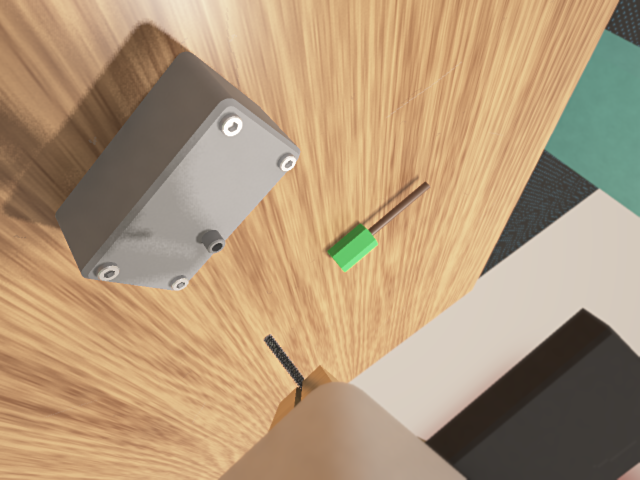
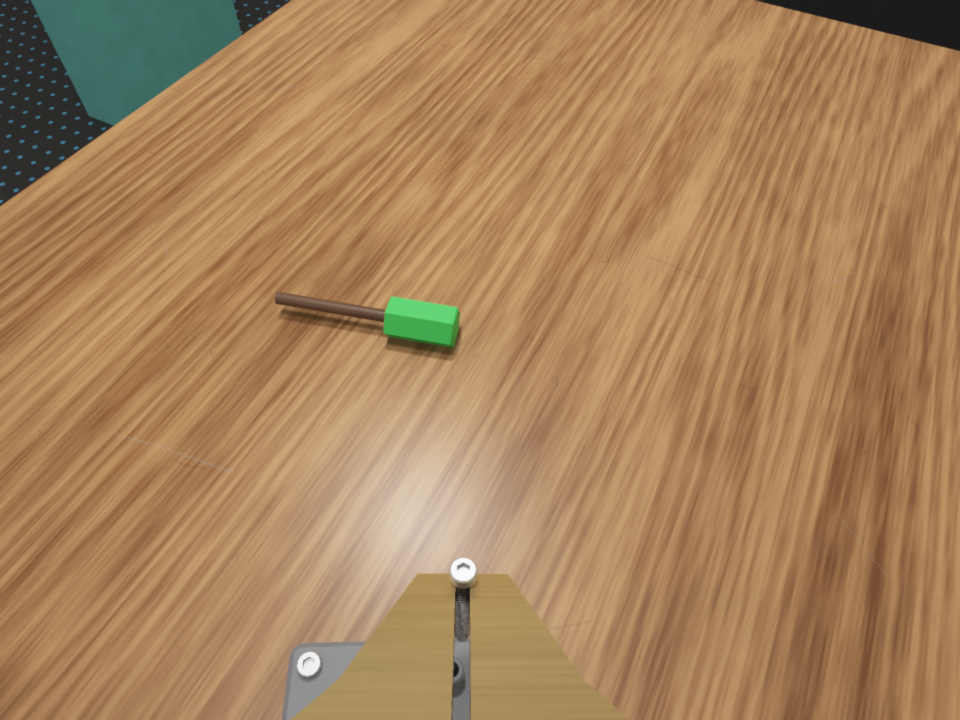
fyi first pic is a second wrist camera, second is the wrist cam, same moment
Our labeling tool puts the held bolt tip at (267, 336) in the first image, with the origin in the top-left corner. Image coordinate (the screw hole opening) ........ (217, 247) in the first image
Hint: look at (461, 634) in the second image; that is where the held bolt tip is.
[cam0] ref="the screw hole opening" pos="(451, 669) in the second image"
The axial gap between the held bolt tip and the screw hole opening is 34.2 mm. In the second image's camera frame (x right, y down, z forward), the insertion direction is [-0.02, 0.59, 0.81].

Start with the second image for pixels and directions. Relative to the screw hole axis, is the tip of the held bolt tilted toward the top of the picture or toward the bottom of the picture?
down
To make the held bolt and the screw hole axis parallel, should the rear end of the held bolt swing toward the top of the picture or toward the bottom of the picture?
down
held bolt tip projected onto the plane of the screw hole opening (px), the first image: (210, 252)
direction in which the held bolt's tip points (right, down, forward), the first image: [-0.63, -0.71, 0.32]
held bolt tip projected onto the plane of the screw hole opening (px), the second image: (461, 672)
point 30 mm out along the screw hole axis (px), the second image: (449, 636)
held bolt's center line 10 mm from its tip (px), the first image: (288, 365)
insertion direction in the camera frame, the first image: [-0.57, -0.68, 0.46]
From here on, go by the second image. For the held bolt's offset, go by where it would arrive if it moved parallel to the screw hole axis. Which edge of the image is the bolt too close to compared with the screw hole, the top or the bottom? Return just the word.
bottom
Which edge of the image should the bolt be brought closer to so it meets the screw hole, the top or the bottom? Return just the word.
top
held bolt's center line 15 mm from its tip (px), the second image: (462, 599)
